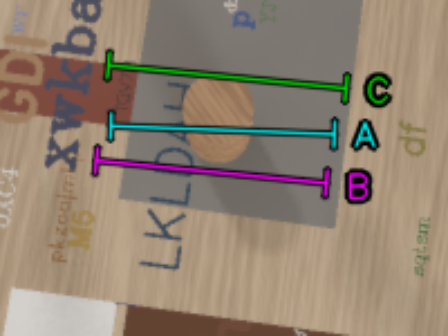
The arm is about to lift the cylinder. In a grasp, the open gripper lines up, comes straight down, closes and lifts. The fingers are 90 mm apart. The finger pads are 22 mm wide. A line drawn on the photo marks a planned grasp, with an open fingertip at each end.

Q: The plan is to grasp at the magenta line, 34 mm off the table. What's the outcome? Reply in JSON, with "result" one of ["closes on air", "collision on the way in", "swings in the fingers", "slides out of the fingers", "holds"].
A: {"result": "slides out of the fingers"}
